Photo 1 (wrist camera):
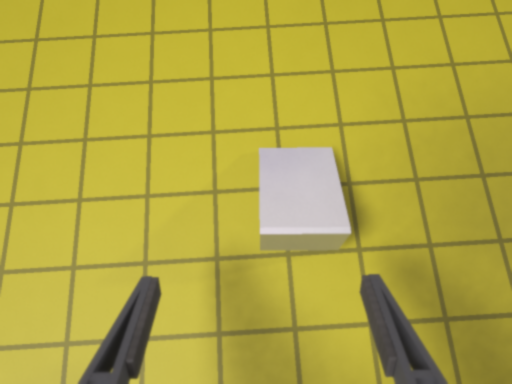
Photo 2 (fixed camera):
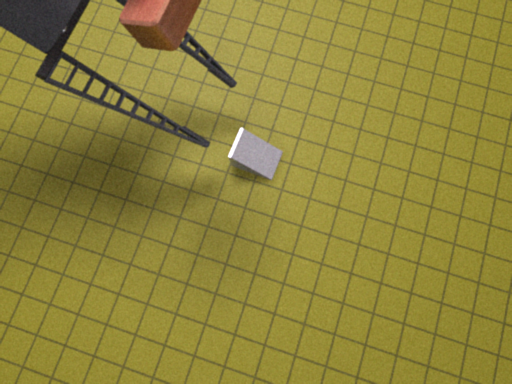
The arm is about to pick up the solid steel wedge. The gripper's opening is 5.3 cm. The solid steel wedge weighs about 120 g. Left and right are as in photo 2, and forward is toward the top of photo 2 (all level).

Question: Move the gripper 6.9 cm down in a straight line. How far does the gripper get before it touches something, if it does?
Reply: About 3.4 cm
